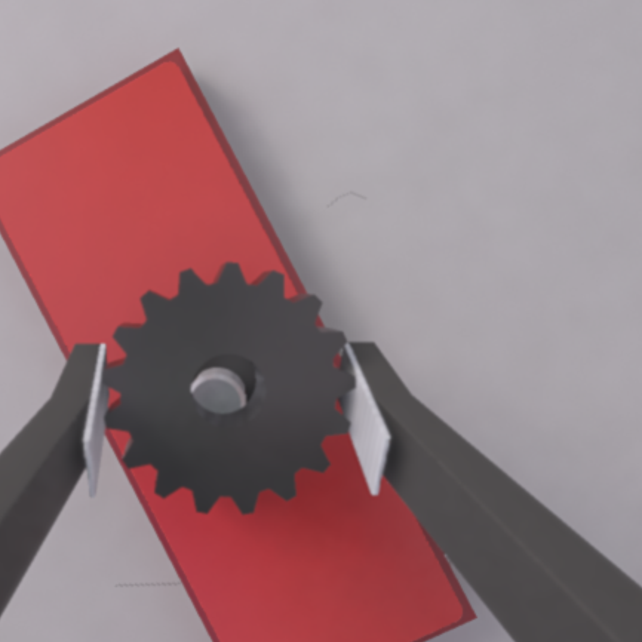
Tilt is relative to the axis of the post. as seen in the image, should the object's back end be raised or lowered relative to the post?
it should be raised.
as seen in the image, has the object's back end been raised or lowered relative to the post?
it's been lowered.
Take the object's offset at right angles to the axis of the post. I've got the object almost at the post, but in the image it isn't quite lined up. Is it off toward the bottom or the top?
top
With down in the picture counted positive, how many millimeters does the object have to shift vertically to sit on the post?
6 mm
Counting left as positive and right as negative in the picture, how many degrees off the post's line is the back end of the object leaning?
-6°
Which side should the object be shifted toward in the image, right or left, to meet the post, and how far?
Left, 2 mm
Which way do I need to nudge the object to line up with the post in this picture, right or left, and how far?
Left, 2 mm
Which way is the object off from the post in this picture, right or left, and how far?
Right, 2 mm
